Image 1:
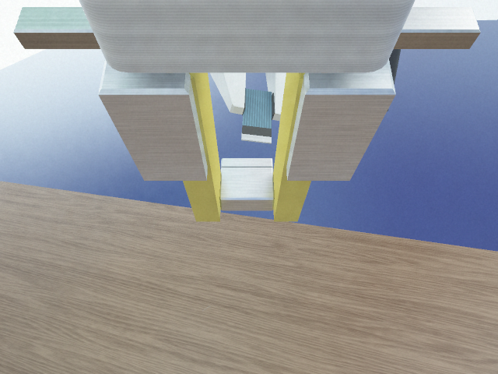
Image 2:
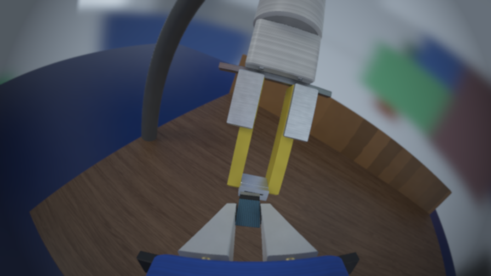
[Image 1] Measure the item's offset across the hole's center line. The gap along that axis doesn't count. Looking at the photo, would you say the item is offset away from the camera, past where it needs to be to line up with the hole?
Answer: No
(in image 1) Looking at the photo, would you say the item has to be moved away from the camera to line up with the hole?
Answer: Yes
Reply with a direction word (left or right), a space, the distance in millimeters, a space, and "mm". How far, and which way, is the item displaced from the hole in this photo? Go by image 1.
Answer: right 4.8 mm
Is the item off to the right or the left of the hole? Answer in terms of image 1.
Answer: It's off to the right.
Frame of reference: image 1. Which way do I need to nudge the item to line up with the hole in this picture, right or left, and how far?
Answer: Left, 4.8 mm
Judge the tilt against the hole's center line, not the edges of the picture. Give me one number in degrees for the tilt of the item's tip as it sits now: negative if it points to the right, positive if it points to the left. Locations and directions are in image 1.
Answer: +2°
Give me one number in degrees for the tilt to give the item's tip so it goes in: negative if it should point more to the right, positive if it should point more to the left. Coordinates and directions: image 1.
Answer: -2°
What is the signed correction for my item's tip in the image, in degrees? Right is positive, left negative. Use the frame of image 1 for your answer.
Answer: 2°
